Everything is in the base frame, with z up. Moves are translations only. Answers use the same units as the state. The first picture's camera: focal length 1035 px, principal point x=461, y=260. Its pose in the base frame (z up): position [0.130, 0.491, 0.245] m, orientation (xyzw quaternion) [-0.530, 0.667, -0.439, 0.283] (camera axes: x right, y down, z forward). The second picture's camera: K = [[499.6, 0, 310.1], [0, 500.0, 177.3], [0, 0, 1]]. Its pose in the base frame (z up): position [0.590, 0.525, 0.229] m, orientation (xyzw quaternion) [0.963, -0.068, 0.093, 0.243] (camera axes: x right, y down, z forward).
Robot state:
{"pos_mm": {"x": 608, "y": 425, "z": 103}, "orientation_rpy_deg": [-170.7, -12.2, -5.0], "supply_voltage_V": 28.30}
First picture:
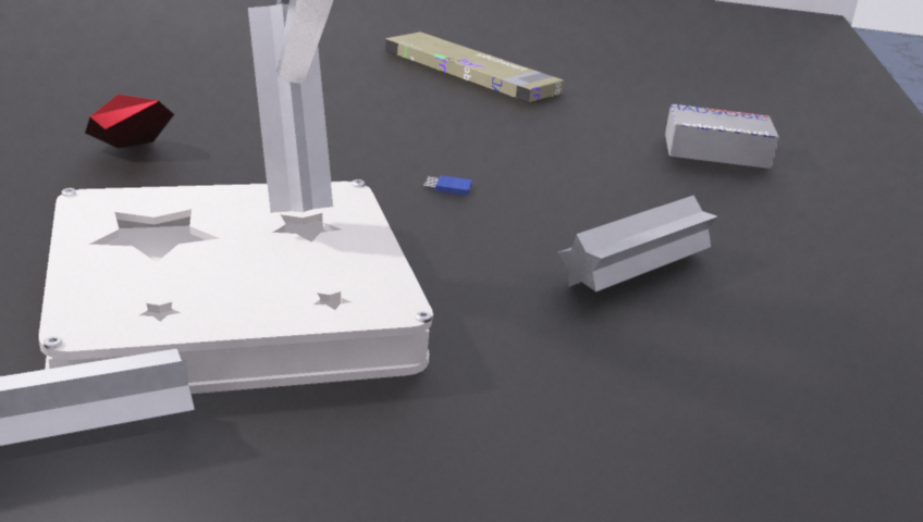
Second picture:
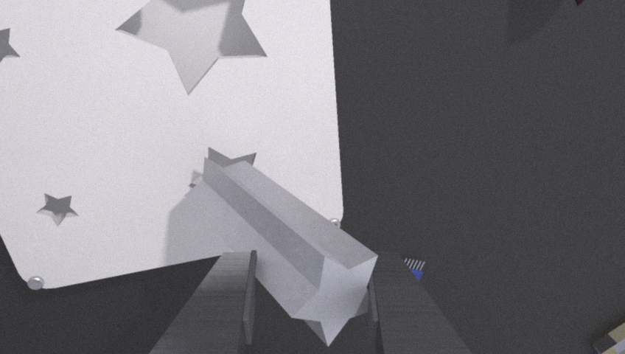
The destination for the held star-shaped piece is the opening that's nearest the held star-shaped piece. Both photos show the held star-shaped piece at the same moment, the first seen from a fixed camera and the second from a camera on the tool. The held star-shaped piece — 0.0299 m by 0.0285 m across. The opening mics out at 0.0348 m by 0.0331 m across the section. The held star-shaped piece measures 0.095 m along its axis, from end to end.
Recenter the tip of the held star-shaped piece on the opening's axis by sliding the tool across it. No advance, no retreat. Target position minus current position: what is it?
{"x": 4, "y": -3, "z": 0}
